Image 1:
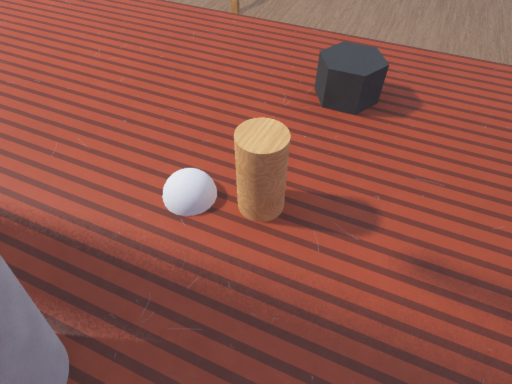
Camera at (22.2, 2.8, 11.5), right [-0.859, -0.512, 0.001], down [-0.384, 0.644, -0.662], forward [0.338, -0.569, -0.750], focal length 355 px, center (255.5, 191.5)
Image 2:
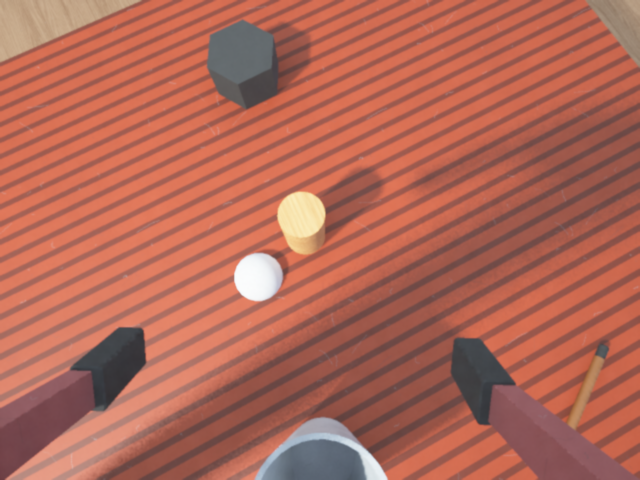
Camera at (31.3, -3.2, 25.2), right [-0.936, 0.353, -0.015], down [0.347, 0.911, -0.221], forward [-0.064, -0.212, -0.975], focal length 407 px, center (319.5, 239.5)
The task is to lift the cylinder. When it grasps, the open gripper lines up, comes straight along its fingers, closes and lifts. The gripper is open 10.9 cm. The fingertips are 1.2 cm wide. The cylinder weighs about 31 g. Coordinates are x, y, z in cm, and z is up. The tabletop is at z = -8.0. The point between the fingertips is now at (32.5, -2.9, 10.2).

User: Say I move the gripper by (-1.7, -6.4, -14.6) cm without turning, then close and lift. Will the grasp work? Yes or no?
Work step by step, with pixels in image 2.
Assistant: Open fingertips: (230, 247) and (377, 251)
Their height above the table: 3.6 cm
Way in: clear.
The fingers overlap it by 0.5 cm from their tips.
They only catch its edge, so the first finger pushes it aside.
Answer: No
